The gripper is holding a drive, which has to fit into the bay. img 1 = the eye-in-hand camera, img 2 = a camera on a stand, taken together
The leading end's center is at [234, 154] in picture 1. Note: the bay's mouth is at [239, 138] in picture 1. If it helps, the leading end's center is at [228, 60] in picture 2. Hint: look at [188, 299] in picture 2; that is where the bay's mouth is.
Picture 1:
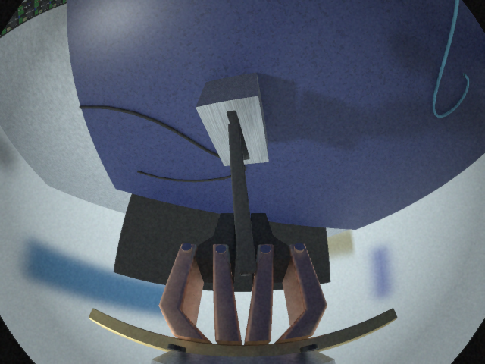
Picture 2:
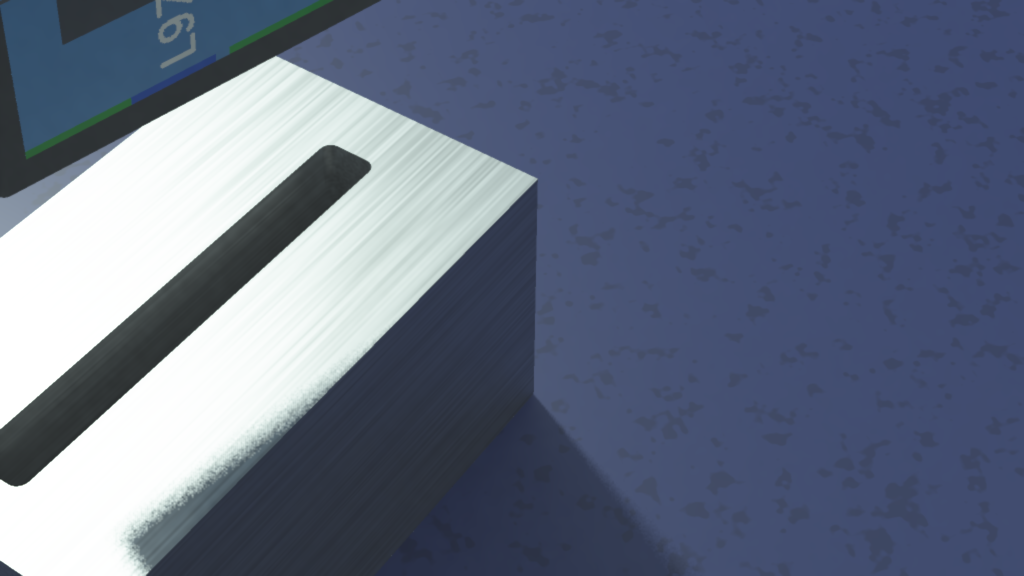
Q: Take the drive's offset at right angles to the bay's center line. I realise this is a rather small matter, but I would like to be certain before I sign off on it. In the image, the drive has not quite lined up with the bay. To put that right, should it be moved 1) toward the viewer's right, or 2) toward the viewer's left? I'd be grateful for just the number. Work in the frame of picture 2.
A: 2
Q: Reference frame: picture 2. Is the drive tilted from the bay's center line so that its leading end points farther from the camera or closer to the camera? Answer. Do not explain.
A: farther
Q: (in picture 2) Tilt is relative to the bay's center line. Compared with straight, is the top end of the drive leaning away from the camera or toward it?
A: Toward
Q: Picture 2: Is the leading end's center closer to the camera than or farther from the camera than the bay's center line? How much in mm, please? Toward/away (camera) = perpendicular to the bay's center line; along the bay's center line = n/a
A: farther, 7.8 mm
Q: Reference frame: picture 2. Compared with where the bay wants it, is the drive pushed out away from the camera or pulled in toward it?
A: Pushed out
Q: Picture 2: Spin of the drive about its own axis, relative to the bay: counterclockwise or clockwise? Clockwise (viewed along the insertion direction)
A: clockwise
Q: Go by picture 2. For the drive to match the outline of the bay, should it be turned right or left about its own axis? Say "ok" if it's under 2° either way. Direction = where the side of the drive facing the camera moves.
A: right
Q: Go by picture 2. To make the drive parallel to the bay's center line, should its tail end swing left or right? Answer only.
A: left
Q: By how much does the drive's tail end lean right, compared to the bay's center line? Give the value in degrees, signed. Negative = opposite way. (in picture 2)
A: 5
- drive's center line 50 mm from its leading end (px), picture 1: [240, 219]
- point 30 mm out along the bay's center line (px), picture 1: [238, 165]
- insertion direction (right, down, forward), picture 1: [0.03, -0.84, 0.54]
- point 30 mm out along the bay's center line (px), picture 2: [149, 109]
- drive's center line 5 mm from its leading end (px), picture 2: [227, 27]
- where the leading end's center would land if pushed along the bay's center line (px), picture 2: [256, 241]
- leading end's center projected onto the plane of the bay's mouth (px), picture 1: [237, 128]
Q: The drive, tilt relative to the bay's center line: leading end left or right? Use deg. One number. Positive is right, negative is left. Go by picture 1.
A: -7
